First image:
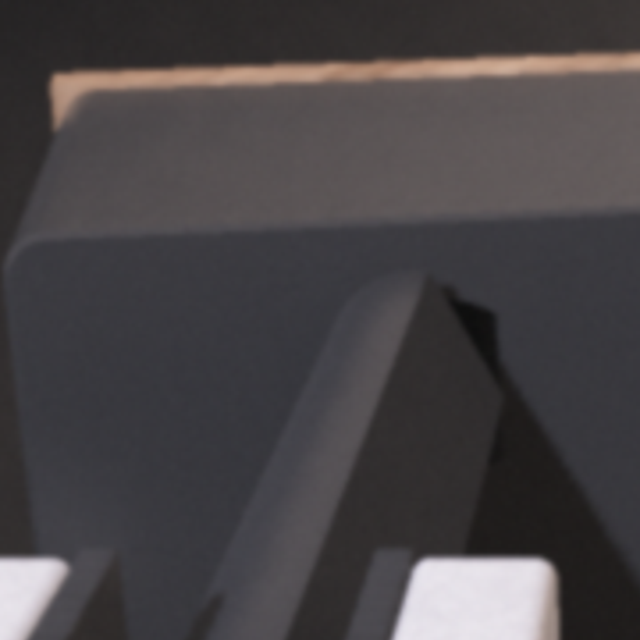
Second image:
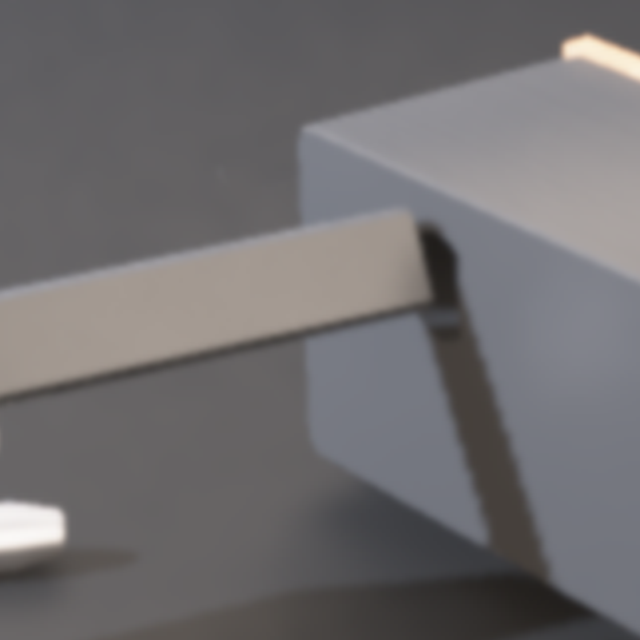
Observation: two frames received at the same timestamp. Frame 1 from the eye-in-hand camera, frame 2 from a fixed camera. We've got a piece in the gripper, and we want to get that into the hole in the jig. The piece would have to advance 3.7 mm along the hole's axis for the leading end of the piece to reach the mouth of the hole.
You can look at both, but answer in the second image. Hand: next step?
Tilt the piece's back end 4° toward the bottom of the picture and 8° nearer to the camera, pivoting on its tip. Turn it 28° clockwise, as seen from its back end. Move the piece 5 mm toward the bottom of the picture. Then guide it straight in.
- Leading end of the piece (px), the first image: (421, 357)
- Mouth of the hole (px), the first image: (442, 390)
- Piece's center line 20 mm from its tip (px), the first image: (389, 446)
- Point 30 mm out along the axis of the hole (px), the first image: (460, 529)
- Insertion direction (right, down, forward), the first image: [-0.16, -0.37, 0.92]
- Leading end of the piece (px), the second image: (409, 260)
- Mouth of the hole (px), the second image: (438, 286)
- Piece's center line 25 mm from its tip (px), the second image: (248, 295)
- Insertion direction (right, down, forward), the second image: [0.80, -0.19, 0.57]
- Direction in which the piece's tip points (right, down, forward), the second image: [0.88, -0.16, 0.44]
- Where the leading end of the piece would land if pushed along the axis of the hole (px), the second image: (430, 254)
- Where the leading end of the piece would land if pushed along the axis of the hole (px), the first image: (420, 342)
